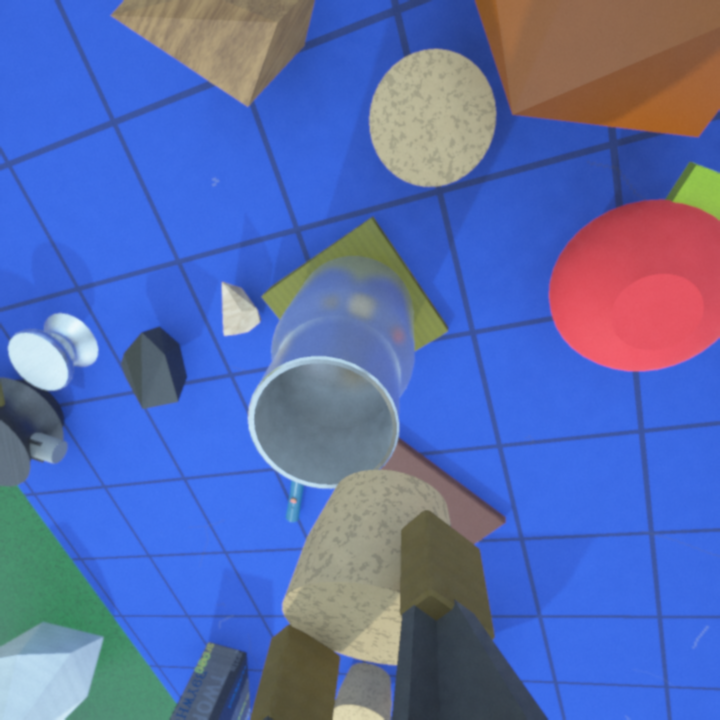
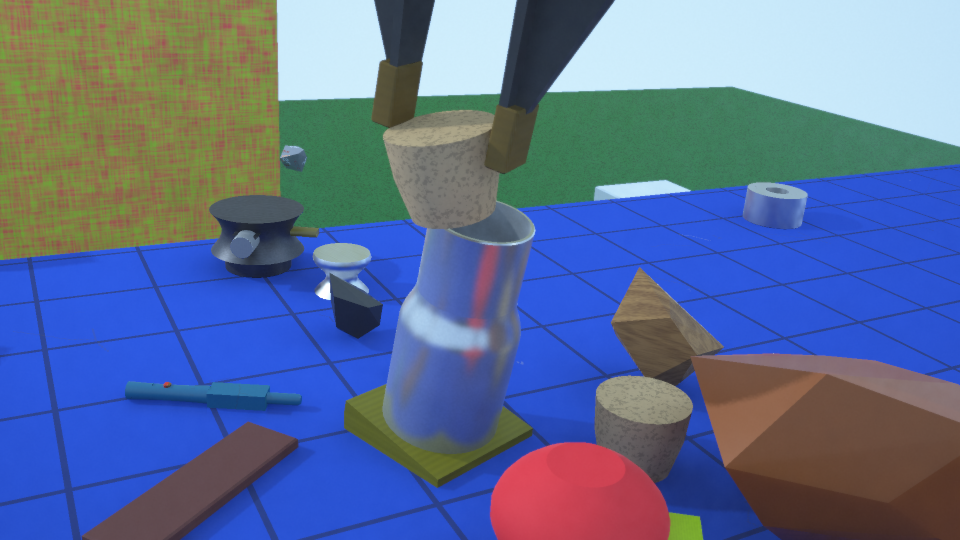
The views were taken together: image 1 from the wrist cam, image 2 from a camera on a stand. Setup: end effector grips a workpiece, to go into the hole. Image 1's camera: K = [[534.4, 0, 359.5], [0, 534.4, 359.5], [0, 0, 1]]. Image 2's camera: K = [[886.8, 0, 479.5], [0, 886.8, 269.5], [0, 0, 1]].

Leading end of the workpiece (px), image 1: (389, 505)
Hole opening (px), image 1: (322, 427)
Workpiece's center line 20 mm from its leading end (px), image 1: (373, 602)
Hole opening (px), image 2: (483, 218)
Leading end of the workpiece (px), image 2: (453, 211)
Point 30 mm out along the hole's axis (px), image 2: (504, 124)
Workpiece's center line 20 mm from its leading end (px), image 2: (442, 142)
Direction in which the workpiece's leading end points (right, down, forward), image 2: [0.13, 0.89, 0.43]
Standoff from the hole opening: 8.1 mm
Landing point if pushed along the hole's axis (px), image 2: (448, 237)
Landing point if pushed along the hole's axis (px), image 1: (391, 481)
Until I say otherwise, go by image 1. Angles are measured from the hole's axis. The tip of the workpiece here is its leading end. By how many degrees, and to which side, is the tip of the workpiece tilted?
4° to the right
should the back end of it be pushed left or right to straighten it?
right
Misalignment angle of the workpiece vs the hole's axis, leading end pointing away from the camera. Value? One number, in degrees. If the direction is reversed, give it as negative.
-18
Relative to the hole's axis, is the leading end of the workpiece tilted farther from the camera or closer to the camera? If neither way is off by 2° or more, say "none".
Closer
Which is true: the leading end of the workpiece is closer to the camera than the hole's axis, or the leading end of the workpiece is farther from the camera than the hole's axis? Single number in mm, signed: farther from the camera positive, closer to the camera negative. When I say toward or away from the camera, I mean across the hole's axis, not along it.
11.0
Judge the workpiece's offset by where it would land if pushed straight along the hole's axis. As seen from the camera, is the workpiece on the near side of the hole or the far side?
far
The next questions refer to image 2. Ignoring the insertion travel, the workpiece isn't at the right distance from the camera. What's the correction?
Move it farther from the camera.
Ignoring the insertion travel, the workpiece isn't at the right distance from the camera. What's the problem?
It's too close to the camera.
